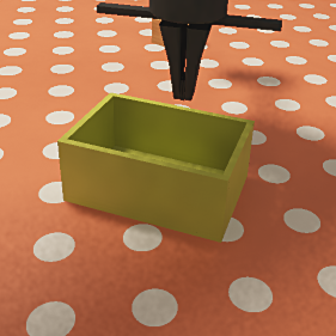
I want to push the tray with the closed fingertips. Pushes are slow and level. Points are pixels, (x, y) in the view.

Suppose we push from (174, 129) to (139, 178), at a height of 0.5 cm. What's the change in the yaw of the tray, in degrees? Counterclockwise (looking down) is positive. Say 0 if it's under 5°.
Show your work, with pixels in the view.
In the view, it goes mostly down.
The center of mass is at (160, 166). Projected to the push's height, it's at (159, 181).
The push's line passes left of the center of mass.
Pushing down, left of the center of mass, turns it counterclockwise.
Answer: 22
